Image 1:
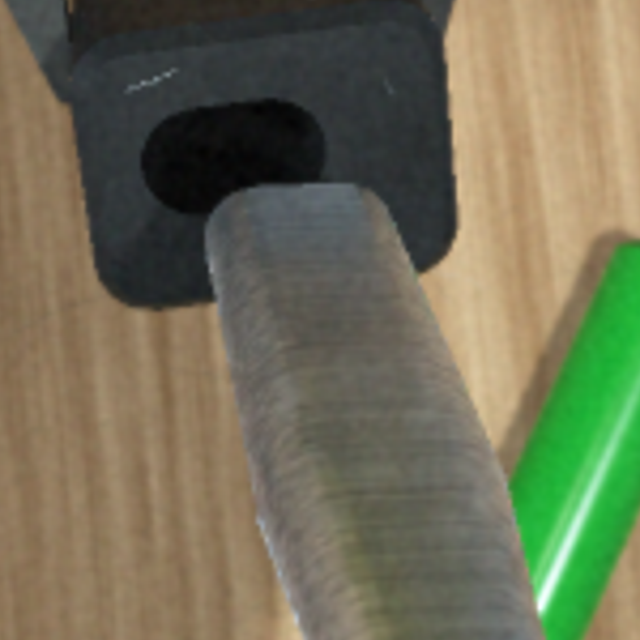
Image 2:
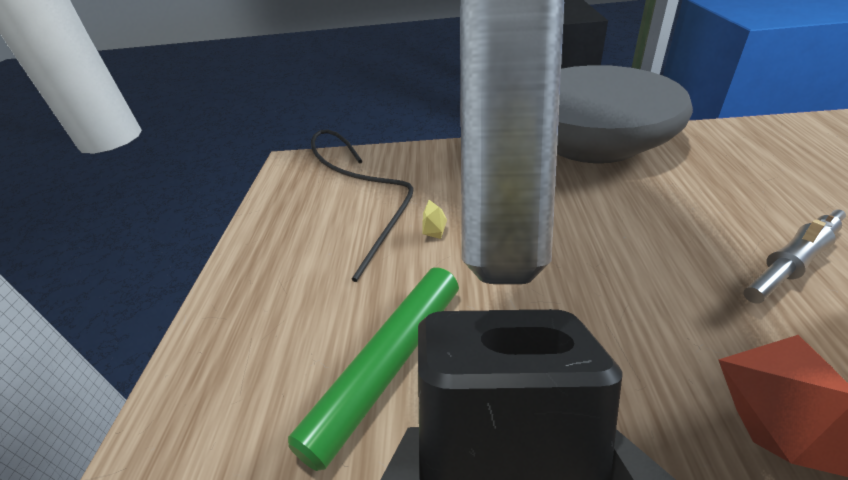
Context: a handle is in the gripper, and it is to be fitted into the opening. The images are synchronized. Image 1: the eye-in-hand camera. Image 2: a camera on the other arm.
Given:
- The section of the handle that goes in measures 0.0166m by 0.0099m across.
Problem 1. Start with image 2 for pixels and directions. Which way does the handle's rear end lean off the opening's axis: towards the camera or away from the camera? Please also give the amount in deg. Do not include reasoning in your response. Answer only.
Towards, 1°
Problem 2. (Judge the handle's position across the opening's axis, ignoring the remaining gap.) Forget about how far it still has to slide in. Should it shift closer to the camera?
Yes
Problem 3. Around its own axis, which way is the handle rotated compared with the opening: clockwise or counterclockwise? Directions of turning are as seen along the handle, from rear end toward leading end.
Clockwise
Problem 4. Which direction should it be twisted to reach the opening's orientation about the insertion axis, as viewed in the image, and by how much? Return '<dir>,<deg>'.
counterclockwise,6
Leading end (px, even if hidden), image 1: (293, 218)
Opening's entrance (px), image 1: (233, 157)
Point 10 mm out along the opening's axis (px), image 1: (242, 199)
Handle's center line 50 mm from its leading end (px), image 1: (390, 527)
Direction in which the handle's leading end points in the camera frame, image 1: [-0.03, -0.33, 0.94]
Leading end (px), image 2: (505, 278)
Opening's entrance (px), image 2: (526, 339)
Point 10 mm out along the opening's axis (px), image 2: (529, 291)
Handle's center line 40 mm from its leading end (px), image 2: (510, 52)
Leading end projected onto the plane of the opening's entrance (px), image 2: (503, 336)
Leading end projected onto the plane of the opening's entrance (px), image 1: (279, 168)
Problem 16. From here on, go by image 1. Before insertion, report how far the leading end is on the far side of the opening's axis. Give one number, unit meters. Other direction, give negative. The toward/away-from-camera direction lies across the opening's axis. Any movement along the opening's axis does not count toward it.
0.0021
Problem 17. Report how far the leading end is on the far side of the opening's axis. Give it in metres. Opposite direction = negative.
0.0021
